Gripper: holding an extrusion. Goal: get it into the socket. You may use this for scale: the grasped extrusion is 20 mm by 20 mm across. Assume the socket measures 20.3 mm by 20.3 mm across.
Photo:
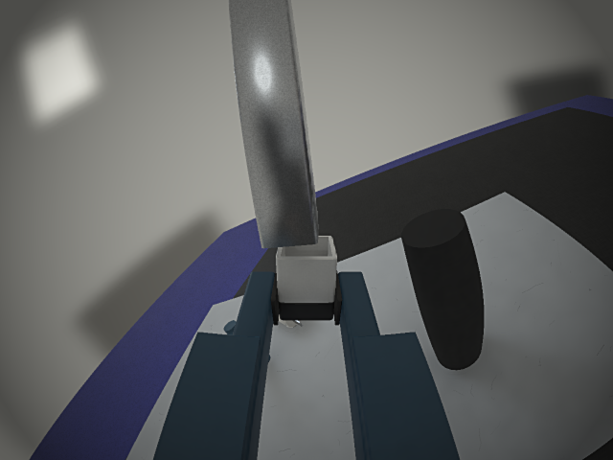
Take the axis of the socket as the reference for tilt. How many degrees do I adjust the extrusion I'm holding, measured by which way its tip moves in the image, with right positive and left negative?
-6.7°
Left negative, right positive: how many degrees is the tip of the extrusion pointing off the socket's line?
6.7°
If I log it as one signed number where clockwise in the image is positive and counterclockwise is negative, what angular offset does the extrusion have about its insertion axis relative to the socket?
3.5°
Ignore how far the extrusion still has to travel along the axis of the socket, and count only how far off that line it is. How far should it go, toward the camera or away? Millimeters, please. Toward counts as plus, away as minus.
-9.5 mm
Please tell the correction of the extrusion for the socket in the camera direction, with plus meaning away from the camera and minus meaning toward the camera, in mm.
+9.5 mm
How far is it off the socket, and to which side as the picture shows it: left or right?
5.7 mm to the left
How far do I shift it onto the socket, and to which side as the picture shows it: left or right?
5.7 mm to the right
